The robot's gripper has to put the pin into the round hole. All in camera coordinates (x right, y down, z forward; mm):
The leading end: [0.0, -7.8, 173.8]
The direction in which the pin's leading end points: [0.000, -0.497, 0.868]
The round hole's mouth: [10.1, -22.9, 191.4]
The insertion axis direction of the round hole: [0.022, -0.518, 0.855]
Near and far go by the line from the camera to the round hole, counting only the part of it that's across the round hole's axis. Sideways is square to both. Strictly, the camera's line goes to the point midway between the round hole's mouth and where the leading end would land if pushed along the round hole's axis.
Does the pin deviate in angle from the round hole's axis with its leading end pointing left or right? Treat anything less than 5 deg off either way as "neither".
neither
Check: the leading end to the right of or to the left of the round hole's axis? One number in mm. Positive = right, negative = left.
-9.6
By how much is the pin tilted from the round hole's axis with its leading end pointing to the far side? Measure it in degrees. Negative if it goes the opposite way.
1
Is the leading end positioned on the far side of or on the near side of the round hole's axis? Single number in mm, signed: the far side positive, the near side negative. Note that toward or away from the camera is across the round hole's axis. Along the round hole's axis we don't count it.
3.7
